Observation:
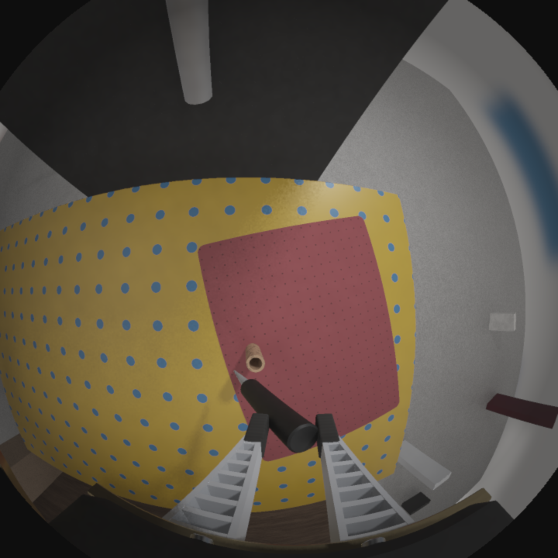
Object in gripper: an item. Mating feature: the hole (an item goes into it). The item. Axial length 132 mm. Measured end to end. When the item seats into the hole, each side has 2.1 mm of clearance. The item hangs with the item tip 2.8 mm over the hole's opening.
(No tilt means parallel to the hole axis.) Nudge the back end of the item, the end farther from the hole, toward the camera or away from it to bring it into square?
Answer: Away from it
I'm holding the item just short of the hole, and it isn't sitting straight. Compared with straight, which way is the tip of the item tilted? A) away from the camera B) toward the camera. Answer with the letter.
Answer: A
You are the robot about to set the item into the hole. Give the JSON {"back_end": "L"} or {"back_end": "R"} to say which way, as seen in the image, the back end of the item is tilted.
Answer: {"back_end": "R"}
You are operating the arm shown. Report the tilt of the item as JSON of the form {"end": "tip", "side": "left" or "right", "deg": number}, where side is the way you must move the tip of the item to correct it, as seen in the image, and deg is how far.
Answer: {"end": "tip", "side": "right", "deg": 15}
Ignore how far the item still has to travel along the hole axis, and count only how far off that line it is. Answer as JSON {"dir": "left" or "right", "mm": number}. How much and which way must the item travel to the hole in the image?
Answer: {"dir": "right", "mm": 21.4}
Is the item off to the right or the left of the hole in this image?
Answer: The left
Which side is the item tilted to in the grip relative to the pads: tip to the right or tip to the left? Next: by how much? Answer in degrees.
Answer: 28° left
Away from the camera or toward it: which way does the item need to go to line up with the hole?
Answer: toward
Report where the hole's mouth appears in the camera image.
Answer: (255, 363)
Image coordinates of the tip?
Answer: (234, 371)
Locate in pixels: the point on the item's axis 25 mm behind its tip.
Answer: (240, 378)
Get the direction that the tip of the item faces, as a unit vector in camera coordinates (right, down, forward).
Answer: [-0.42, 0.16, 0.89]
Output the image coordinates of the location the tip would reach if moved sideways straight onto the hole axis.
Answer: (255, 364)
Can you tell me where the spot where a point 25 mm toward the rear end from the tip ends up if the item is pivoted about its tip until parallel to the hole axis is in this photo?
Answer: (233, 380)
